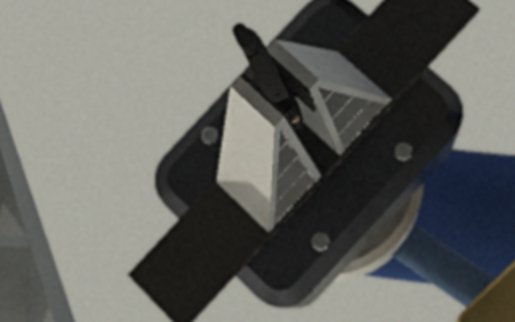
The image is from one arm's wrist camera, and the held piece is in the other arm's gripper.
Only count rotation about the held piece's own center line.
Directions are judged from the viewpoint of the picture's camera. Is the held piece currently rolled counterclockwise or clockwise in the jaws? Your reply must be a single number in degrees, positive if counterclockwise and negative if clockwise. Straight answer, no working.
-23
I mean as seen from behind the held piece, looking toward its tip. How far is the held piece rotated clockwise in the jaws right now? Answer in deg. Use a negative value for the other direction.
-23
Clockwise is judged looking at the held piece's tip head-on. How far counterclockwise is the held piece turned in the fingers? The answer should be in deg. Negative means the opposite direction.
-23
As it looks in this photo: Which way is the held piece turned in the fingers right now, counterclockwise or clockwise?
Clockwise
